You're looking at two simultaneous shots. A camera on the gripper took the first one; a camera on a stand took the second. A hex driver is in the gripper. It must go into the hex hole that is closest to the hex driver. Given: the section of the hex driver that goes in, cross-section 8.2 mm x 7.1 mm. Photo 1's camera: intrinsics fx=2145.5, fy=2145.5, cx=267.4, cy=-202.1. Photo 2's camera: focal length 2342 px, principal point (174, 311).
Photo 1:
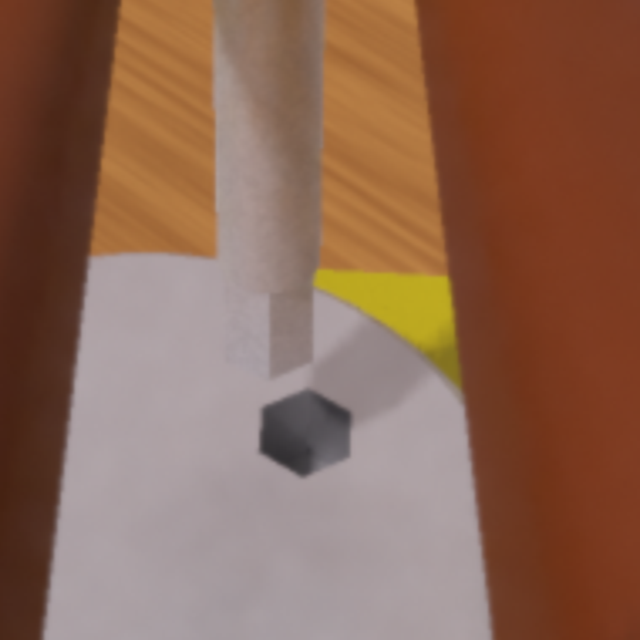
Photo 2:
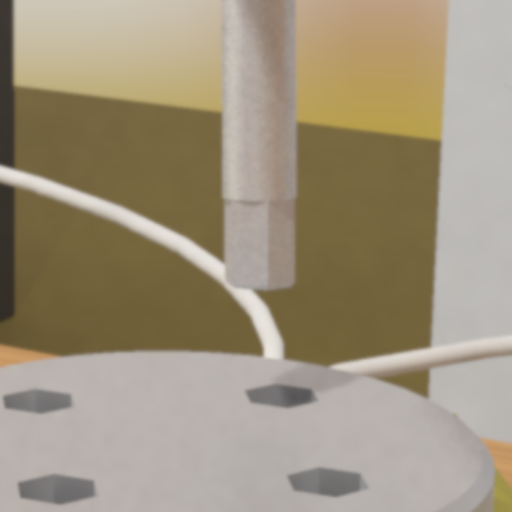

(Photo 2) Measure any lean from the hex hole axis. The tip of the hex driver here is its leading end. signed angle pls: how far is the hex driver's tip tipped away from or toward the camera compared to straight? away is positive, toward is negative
-8°
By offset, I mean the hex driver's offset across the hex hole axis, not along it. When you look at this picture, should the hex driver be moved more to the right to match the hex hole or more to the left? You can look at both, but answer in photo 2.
right
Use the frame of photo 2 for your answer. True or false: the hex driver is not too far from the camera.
True
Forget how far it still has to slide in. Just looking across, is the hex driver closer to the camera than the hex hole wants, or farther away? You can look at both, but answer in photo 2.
closer
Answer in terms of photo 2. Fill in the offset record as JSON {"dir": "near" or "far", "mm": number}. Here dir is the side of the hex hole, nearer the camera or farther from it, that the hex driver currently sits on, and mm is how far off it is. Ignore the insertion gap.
{"dir": "near", "mm": 1.9}
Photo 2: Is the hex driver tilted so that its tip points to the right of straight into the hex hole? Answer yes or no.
yes
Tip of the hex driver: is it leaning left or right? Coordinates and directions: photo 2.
Right.
